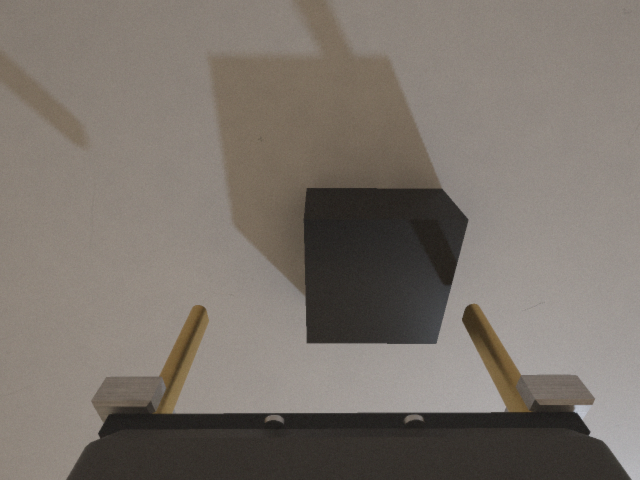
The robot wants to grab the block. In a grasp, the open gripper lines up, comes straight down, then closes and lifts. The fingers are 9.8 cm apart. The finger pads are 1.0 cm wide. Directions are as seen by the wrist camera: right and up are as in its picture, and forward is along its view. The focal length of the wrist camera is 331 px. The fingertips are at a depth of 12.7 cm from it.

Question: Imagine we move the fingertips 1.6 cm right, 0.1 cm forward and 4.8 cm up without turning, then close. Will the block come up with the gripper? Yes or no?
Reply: No

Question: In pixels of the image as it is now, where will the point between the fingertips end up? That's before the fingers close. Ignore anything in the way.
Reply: (376, 188)
